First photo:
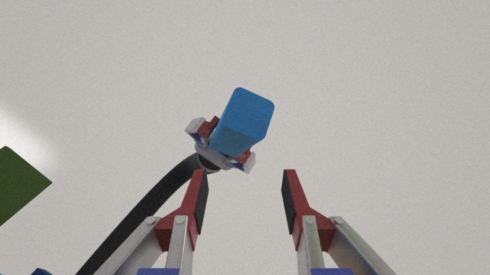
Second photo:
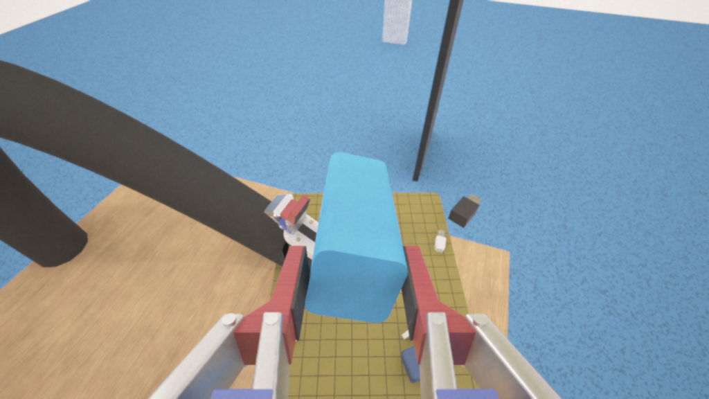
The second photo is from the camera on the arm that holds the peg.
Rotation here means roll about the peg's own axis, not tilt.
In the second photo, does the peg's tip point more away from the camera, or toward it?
away
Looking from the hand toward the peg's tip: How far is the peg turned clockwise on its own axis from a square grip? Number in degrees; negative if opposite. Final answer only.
13
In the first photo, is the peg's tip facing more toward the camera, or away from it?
toward
